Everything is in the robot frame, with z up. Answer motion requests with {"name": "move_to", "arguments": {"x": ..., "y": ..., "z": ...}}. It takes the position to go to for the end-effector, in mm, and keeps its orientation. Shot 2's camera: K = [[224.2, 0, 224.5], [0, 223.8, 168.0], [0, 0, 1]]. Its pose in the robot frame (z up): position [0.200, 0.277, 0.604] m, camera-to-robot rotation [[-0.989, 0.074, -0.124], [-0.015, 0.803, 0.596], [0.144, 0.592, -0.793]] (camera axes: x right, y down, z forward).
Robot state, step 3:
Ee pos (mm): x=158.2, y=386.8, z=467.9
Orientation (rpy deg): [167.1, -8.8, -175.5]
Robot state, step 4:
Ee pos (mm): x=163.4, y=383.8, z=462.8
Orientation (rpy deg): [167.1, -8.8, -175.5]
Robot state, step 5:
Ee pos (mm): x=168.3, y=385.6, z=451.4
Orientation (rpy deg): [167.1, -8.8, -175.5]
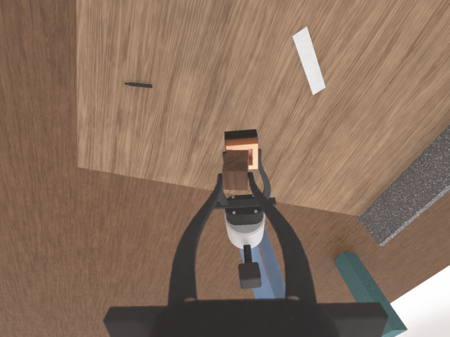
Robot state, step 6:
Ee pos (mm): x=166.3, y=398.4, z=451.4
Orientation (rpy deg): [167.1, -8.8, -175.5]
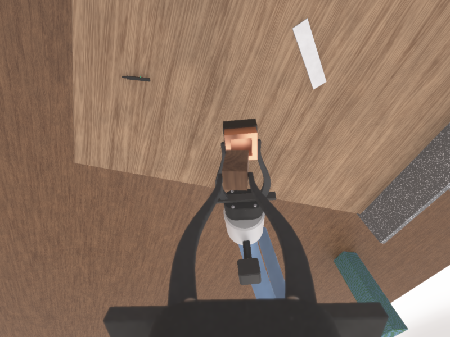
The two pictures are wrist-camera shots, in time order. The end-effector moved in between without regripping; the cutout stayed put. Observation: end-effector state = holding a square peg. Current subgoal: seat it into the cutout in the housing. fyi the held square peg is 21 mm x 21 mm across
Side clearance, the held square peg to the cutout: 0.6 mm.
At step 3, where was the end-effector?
x=158.2, y=386.8, z=467.9

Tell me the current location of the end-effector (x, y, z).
x=166.3, y=398.4, z=451.4
